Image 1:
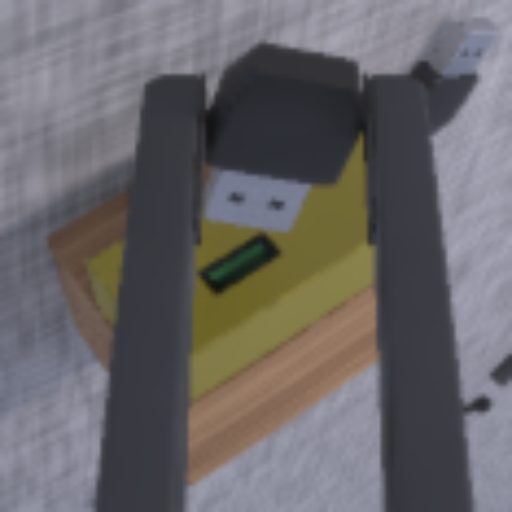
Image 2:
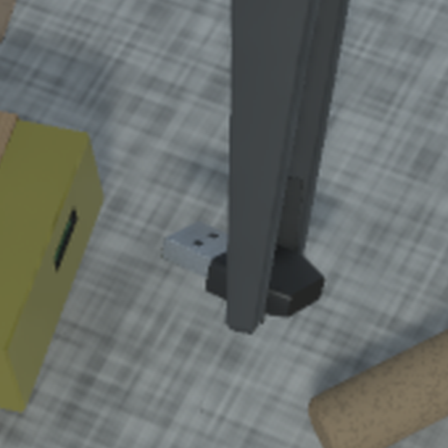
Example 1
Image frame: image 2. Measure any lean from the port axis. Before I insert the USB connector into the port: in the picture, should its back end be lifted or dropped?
Lifted
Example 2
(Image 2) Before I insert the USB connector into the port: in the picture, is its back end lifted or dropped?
Dropped
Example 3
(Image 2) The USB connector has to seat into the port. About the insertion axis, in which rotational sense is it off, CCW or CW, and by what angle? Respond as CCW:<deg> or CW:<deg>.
CW:36
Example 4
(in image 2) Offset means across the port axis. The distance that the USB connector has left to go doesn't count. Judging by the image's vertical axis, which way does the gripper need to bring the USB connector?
Down
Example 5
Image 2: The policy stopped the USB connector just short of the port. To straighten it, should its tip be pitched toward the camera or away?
Its tip should be pitched toward the camera.
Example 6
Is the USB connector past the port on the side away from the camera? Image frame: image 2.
No
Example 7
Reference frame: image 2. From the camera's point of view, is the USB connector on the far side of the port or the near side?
The near side
